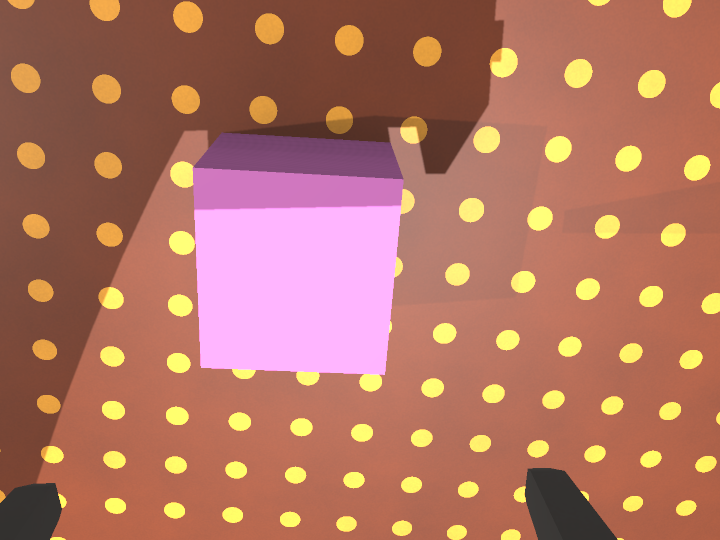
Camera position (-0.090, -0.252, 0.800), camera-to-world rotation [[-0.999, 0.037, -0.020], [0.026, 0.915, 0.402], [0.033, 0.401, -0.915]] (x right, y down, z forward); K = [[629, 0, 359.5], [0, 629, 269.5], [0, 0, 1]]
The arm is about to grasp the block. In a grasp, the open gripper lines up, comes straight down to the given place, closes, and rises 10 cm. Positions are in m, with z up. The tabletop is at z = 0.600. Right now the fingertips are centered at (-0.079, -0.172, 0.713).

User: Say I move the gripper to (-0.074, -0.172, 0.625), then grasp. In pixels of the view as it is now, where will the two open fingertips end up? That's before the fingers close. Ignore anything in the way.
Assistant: (158, 284) and (430, 277)

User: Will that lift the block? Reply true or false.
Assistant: true
